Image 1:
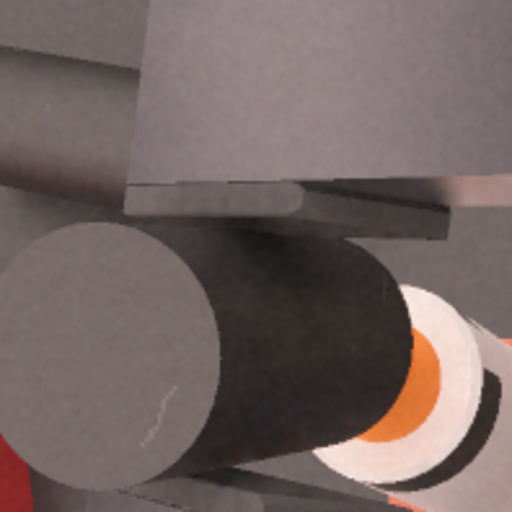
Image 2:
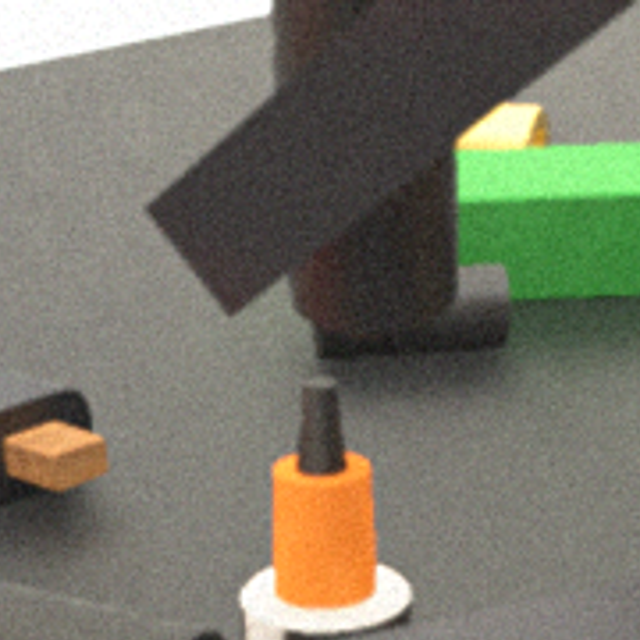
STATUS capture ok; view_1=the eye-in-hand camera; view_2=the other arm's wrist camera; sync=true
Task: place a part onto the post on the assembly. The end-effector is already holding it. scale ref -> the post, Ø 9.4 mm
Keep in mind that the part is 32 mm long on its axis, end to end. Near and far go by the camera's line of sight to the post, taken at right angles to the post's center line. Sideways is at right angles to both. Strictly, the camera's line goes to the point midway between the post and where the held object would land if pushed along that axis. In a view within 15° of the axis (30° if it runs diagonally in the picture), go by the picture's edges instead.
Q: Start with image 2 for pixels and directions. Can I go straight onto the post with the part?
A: No. Tilt the part's back end 14 degrees away from the camera, pivoting on its leading end. Shift the part 4.7 mm left and 4.5 mm away from the camera. Then push it straight on.
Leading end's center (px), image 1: (311, 340)
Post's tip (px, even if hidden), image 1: (284, 327)
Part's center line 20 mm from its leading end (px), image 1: (187, 349)
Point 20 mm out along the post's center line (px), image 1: (155, 255)
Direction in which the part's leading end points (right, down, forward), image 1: [0.42, 0.00, 0.91]
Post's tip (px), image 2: (319, 382)
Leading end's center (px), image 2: (374, 293)
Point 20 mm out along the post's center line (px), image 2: (312, 135)
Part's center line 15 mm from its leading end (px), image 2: (366, 112)
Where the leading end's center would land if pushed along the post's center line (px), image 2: (375, 398)
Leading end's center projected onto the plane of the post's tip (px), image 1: (361, 367)
